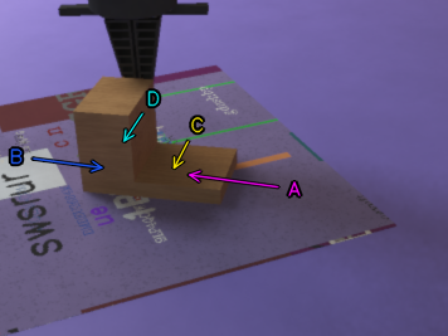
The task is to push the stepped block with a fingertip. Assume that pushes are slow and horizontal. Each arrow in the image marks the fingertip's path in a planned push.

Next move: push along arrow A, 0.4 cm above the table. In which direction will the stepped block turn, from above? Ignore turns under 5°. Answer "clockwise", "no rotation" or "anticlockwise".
no rotation
